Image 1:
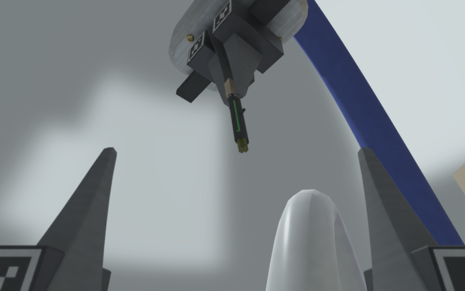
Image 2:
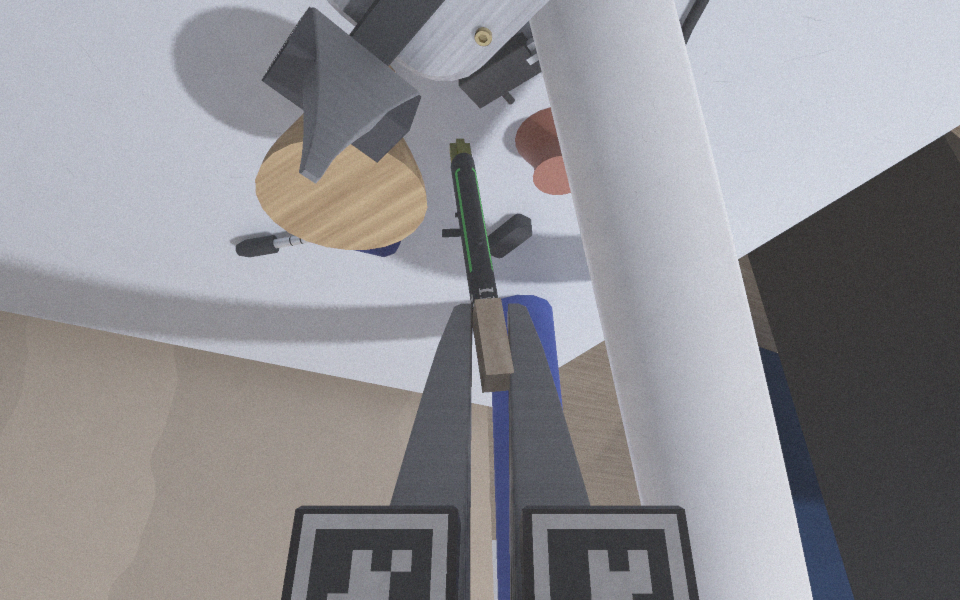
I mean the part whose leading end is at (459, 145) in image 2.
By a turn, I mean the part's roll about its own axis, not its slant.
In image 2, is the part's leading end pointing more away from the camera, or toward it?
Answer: Away

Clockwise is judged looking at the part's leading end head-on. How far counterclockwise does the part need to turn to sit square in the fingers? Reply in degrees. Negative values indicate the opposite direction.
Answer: -6.1

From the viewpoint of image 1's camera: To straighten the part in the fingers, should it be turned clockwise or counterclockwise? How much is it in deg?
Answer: Clockwise, 6.1 degrees
